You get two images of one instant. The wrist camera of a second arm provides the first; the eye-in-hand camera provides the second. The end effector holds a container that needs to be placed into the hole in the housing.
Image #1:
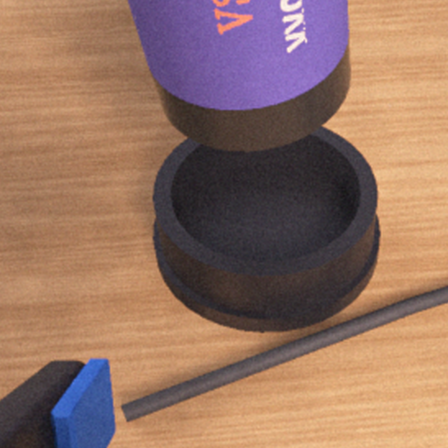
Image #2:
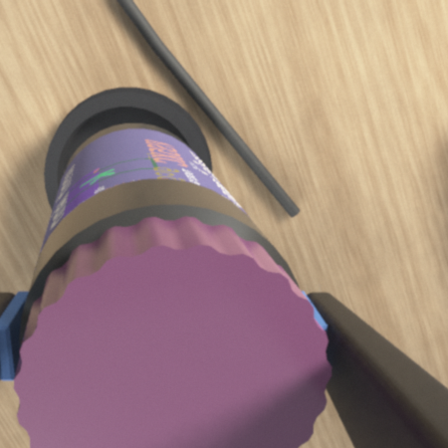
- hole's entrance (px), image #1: (266, 189)
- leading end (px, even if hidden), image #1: (255, 86)
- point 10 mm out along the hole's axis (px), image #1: (265, 162)
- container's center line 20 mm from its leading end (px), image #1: (242, 12)
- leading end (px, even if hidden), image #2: (134, 198)
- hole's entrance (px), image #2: (127, 181)
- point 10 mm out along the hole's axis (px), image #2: (125, 185)
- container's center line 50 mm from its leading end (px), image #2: (146, 254)
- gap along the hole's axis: 36.9 mm
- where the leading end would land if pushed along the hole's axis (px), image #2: (138, 181)
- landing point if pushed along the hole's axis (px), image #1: (260, 200)
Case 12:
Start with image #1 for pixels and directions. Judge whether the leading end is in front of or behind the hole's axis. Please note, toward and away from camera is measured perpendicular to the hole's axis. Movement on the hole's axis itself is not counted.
in front
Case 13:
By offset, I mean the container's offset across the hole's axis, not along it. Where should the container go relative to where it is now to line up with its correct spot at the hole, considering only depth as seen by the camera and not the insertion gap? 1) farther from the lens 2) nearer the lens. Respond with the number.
1
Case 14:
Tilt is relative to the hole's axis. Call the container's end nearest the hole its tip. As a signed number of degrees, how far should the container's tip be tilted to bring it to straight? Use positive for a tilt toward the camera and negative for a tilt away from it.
+4°
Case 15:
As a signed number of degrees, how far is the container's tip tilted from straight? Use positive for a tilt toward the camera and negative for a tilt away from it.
-4°
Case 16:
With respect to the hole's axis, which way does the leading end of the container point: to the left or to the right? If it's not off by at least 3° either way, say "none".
right
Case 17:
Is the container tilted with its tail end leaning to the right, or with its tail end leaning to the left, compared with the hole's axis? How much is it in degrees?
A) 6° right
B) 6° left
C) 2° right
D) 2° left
B
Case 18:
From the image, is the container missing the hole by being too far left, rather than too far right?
Yes
